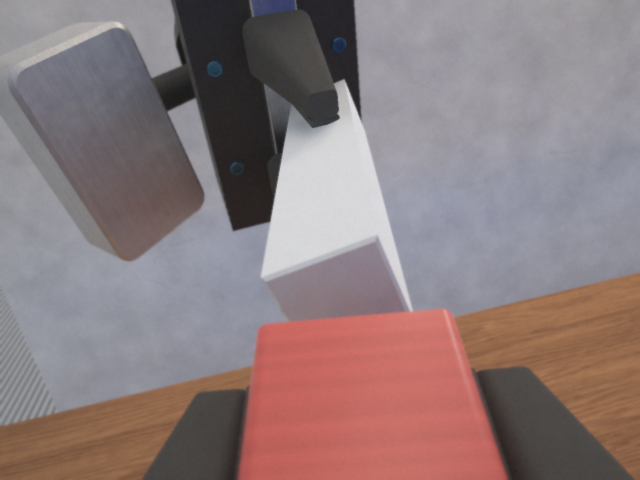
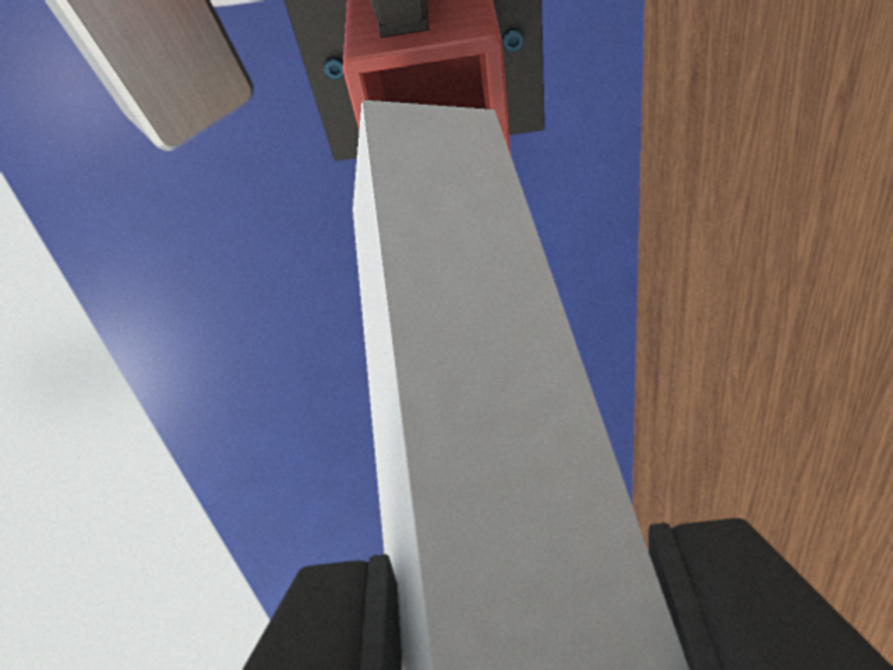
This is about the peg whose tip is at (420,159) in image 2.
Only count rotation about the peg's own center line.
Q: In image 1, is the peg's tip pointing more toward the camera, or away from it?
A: Toward

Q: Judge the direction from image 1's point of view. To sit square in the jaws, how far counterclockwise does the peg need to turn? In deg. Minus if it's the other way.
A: -17
